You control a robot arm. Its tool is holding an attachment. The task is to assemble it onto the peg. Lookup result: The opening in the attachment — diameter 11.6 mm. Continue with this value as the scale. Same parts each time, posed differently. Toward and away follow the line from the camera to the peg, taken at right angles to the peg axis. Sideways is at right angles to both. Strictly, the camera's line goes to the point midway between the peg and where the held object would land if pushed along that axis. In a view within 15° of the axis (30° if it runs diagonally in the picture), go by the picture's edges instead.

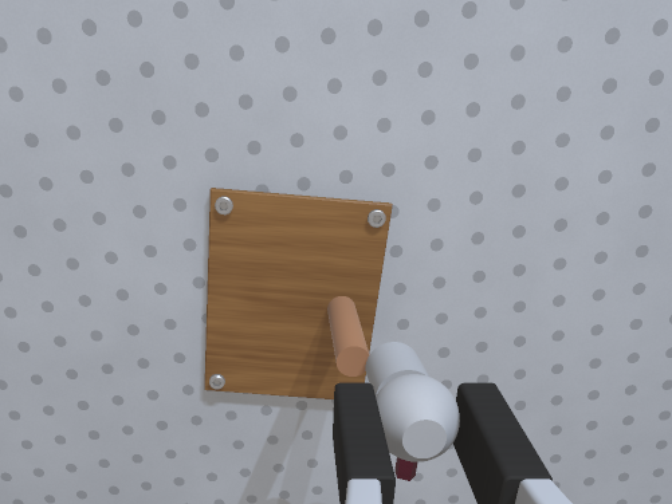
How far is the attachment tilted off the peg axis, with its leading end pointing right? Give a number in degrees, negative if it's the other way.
-1
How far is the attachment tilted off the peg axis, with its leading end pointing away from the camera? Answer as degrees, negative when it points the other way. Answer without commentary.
4
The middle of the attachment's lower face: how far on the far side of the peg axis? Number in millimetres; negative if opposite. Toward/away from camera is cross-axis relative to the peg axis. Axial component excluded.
5.3
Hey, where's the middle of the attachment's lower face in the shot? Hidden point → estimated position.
[392, 366]
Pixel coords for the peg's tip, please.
[353, 361]

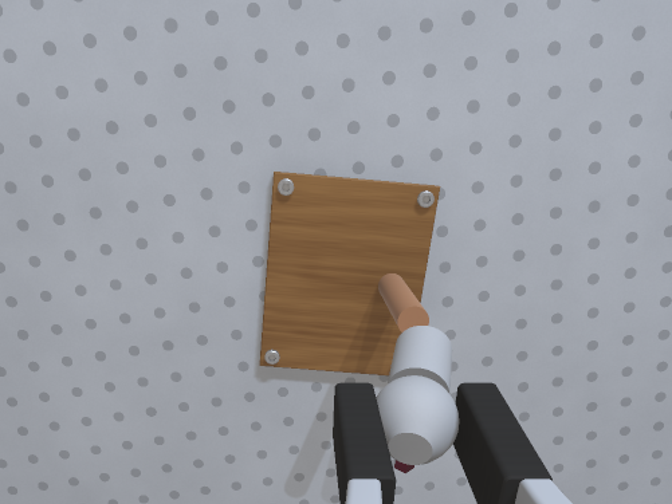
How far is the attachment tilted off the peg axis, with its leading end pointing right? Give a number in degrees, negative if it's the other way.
20
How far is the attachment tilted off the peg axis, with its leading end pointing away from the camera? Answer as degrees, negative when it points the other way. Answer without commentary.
-2
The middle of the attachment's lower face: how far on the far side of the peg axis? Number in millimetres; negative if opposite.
0.8
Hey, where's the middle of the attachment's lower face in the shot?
[423, 348]
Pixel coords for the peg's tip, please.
[413, 321]

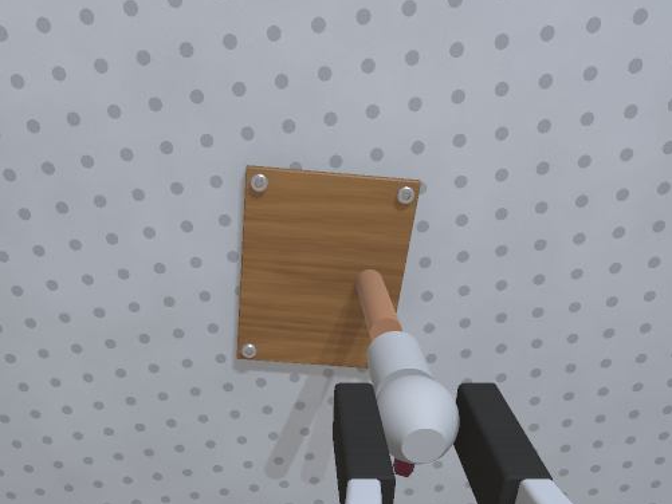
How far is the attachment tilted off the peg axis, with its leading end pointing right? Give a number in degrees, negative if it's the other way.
0
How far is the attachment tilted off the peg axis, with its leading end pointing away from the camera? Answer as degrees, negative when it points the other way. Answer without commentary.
0
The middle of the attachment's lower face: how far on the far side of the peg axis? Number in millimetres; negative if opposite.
0.0
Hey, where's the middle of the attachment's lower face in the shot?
[393, 354]
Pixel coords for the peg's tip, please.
[386, 332]

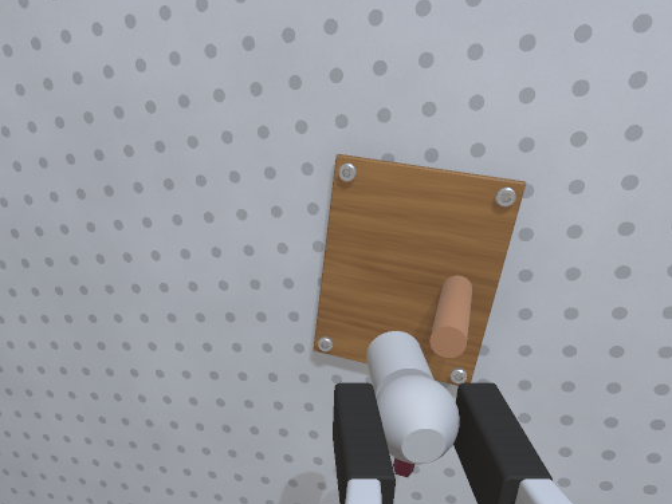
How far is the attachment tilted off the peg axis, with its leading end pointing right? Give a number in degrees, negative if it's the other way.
-19
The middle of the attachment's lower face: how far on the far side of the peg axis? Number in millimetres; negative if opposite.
7.2
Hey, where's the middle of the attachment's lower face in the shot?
[393, 354]
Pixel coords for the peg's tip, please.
[448, 342]

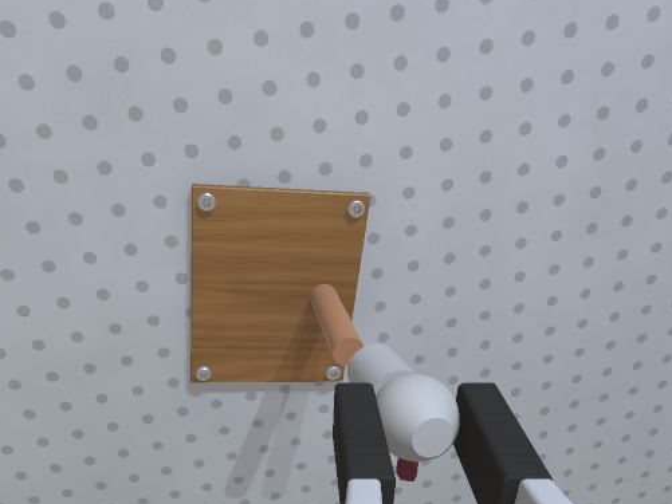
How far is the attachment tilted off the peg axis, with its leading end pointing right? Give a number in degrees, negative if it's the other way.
-7
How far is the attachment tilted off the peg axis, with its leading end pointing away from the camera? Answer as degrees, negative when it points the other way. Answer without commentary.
8
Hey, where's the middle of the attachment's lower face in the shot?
[372, 369]
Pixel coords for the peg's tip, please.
[348, 352]

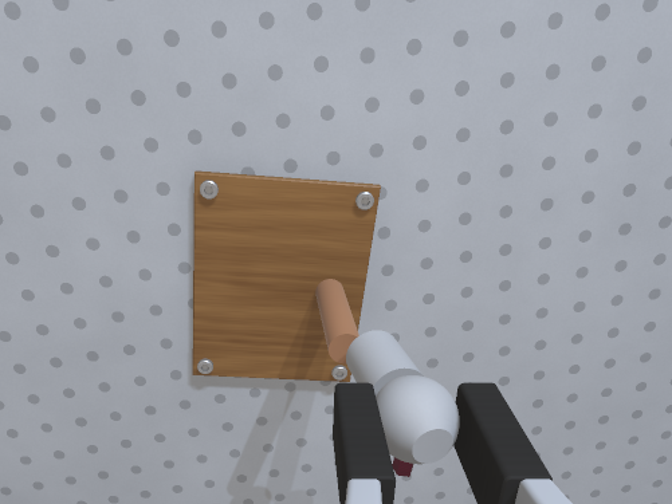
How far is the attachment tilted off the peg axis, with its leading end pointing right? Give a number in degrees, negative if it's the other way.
-8
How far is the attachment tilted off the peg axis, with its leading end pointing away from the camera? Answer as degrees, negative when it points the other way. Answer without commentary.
-4
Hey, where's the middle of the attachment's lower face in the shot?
[371, 353]
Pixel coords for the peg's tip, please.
[345, 348]

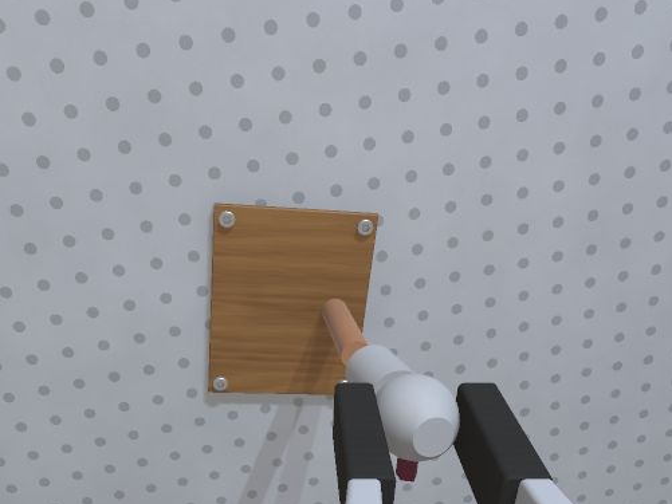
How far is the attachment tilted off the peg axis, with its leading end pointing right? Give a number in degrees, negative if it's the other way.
-8
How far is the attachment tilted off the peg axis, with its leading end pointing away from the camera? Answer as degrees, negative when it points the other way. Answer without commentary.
2
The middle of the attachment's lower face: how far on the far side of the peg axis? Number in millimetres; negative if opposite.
-4.6
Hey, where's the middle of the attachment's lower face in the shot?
[371, 370]
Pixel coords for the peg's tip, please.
[356, 355]

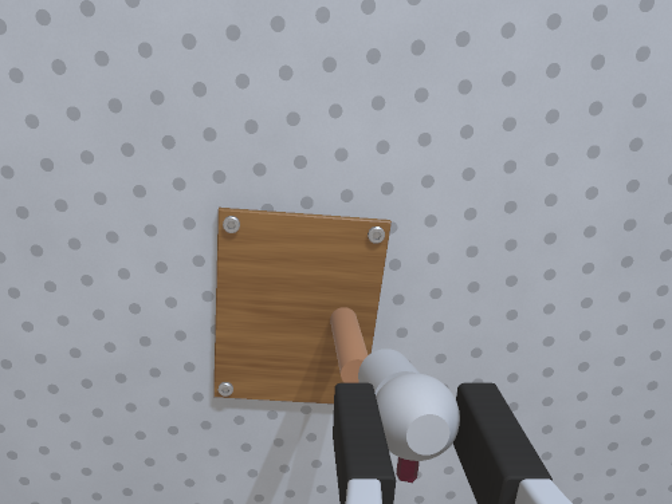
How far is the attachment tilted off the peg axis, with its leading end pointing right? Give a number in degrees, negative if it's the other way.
-6
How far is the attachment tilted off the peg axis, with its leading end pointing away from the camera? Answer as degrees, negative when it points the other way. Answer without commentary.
9
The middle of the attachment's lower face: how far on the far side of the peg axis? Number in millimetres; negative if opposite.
-3.2
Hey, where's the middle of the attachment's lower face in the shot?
[384, 374]
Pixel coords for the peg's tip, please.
[356, 373]
